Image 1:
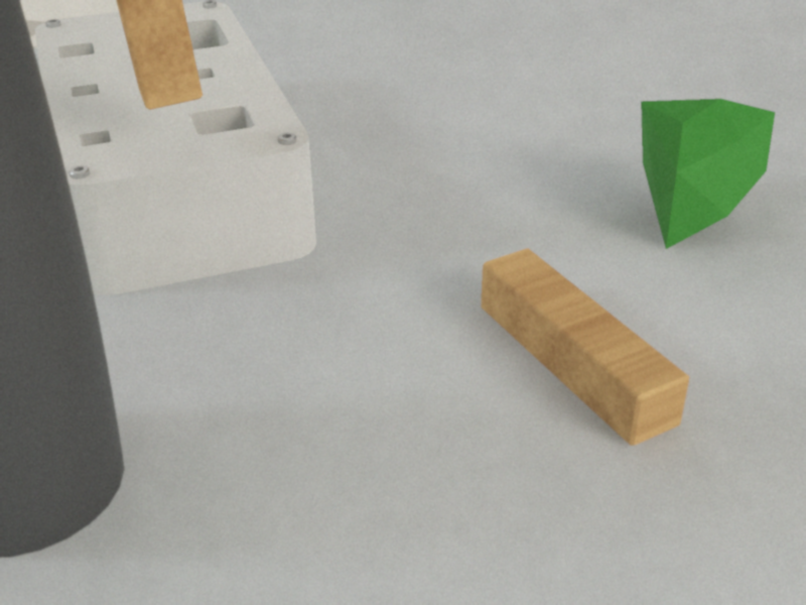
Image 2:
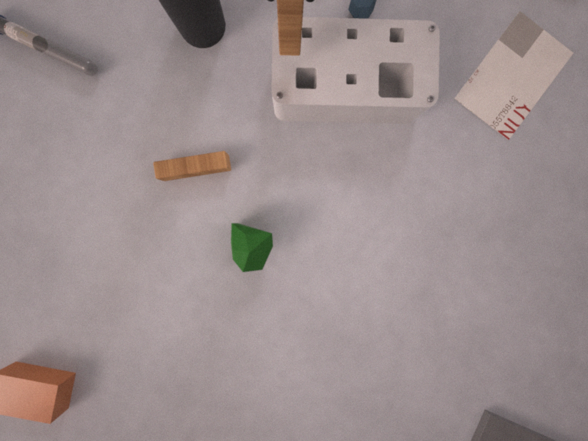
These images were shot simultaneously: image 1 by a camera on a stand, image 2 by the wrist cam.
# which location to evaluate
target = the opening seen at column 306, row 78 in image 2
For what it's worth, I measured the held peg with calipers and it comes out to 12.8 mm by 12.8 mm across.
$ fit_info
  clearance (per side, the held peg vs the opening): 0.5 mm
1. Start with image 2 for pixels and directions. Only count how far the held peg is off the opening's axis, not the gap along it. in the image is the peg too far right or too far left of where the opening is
too far left
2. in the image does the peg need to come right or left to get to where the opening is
right
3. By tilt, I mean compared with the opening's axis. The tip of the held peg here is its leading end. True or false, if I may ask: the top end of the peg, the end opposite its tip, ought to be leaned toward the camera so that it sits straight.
True
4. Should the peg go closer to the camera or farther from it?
Closer
